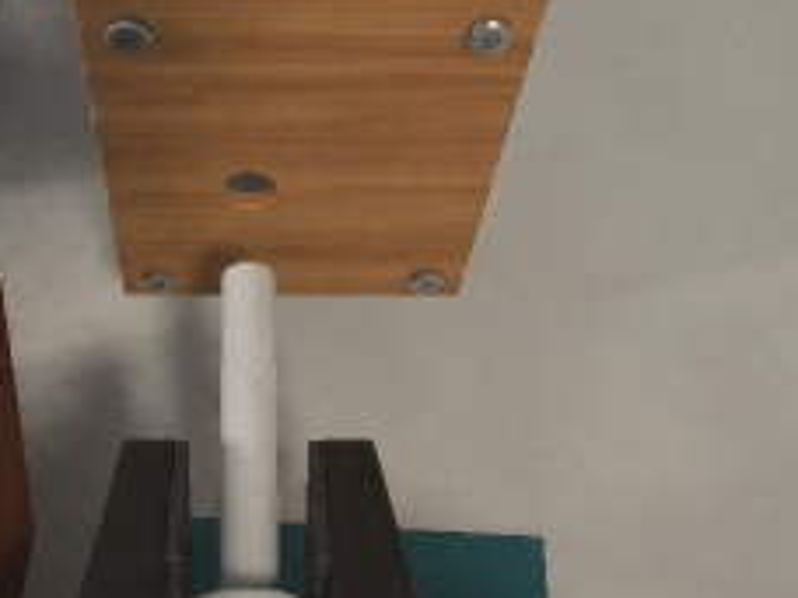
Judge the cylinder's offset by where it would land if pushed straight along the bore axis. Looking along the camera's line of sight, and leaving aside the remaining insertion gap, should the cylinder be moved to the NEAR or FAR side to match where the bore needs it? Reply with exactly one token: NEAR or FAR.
NEAR
